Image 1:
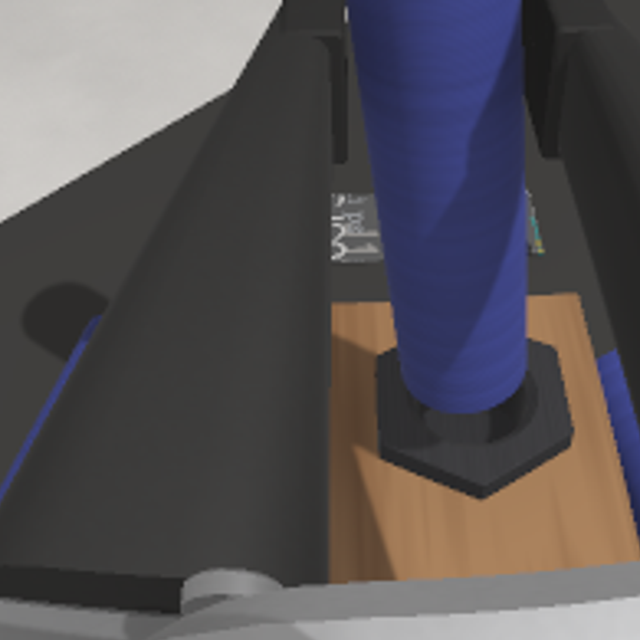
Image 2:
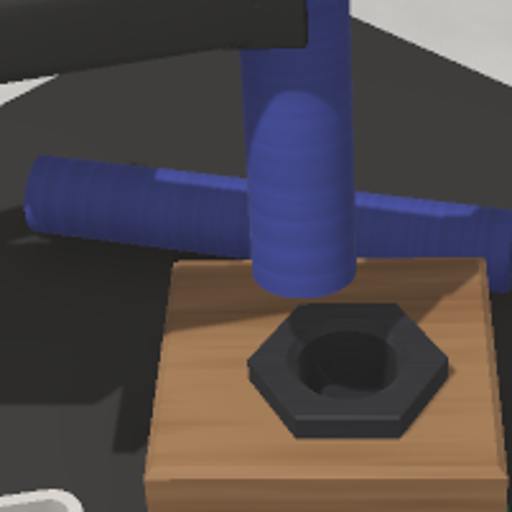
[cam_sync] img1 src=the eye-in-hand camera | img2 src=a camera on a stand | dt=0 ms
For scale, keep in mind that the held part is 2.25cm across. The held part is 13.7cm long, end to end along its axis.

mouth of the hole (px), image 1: (472, 393)
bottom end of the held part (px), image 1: (463, 362)
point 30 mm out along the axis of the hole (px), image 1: (484, 295)
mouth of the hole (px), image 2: (347, 357)
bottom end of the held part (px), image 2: (304, 270)
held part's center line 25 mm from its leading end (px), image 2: (300, 168)
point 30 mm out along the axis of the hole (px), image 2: (343, 249)
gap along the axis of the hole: 21 mm
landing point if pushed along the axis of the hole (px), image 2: (308, 346)
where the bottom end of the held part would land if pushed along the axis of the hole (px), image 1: (456, 429)

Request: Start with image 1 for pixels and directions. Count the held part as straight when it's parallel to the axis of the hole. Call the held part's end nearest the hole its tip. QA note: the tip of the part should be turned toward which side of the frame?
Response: Left

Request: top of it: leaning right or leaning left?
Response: left

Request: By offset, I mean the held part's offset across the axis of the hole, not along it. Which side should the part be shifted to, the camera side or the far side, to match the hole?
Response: The far side, 9 mm.

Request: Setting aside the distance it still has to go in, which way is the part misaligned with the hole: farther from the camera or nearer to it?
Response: Nearer
